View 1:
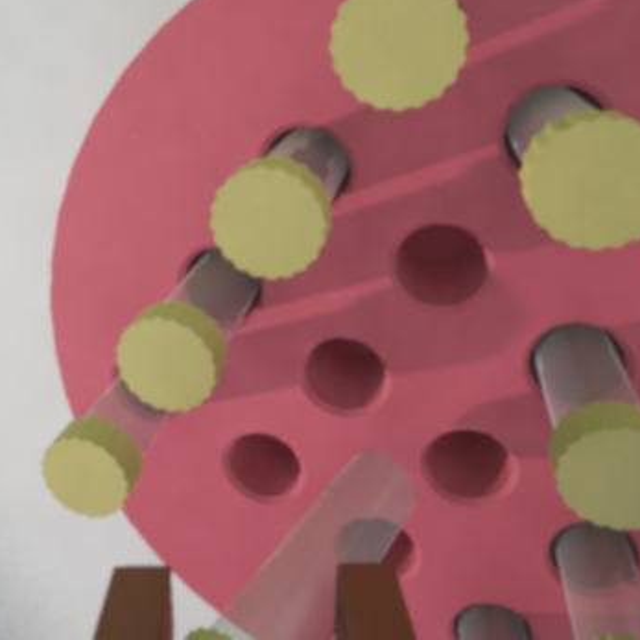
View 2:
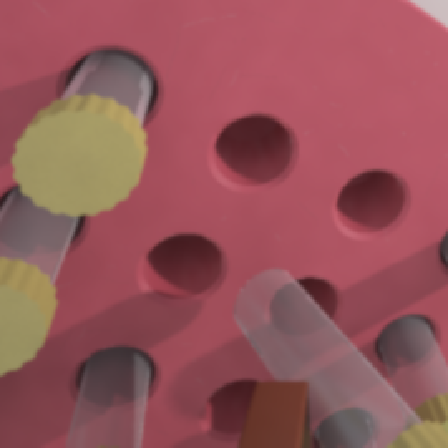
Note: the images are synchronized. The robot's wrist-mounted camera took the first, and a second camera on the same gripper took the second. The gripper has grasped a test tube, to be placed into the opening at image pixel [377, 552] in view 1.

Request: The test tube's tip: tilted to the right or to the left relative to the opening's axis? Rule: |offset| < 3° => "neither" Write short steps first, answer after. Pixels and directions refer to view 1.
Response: Tip at [384, 481]
30 mm back along its center line: [308, 583]
If it were straight, that would be at [371, 607]
The difference has a component of 66.3 px to the left
At about 6.12 px/mm, that's 66.3 / 6.12 = 10.8 mm
Its back end leans asin(10.8 / 30) = 21° that way, so its tip points to the right
=> right
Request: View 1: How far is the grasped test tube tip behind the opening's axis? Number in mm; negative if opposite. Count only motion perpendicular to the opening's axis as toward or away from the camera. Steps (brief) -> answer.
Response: View 1: tip at [384, 481], opening at [377, 552]
View 2: tip at [262, 297], opening at [254, 153]
Let g be the gap along the axis, d the offset away from view 1's camera, and s the offset to the right in view 1
s ≈ 0.0 mm
In view 1 it looks -13.2 mm out along the axis: 0.71 g + 0.7 d = -13.2
In view 2 it looks 32.1 mm out along the axis: 0.45 g - 0.89 d - 0.08 s = 32.1
Solving: g = 11.3 mm, d = -30.3 mm
=> -30.3
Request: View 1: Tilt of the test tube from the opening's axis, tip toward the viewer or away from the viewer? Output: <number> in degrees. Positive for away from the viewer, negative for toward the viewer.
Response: -1
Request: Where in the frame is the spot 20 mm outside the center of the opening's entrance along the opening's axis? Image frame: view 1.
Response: [369, 628]
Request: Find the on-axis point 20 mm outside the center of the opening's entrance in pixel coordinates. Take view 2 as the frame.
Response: [260, 198]
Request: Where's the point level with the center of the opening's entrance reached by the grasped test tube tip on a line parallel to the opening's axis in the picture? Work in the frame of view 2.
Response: [259, 265]
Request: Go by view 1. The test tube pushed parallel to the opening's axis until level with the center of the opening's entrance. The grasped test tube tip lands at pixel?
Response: [388, 445]
